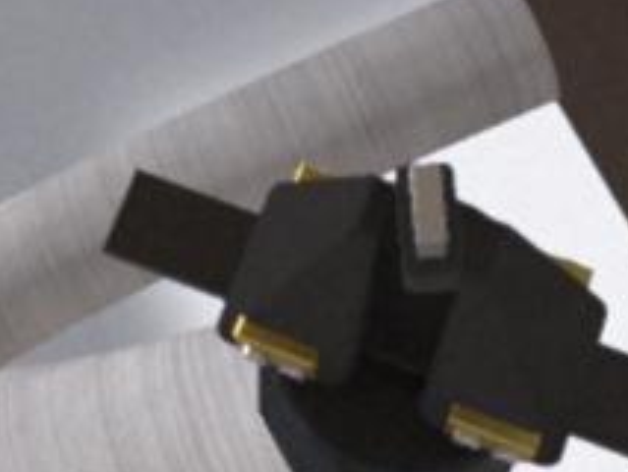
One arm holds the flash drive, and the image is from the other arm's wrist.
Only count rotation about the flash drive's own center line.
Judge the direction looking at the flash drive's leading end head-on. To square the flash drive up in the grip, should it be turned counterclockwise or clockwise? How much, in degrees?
clockwise, 24°
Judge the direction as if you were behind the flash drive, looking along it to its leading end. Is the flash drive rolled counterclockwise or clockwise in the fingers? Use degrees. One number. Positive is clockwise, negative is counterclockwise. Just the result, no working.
24
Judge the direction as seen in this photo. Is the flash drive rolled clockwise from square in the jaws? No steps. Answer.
no
